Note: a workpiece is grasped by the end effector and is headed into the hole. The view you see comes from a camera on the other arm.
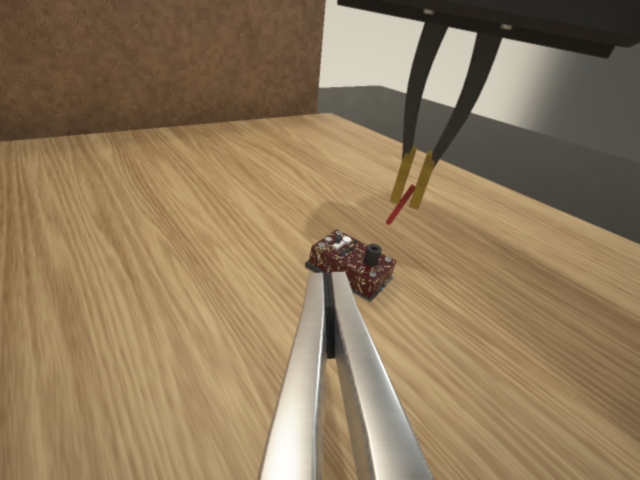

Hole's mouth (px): (374, 248)
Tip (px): (387, 224)
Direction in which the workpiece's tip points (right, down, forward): [-0.46, 0.76, 0.45]
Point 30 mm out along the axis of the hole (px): (384, 214)
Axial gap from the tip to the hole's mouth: 23.7 mm
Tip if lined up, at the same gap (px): (382, 221)
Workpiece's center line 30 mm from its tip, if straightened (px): (399, 186)
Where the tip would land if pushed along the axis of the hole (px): (378, 250)
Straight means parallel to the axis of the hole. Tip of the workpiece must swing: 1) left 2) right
2
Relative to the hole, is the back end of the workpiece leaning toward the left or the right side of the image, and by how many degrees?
Toward the right side, 16 degrees
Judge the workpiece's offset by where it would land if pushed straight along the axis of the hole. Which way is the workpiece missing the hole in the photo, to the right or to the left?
It's missing it to the right.
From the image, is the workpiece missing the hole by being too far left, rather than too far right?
No
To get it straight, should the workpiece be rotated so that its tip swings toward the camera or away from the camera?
Away from the camera
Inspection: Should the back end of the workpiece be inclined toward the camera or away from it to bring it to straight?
The back end should be inclined 10° toward the camera.
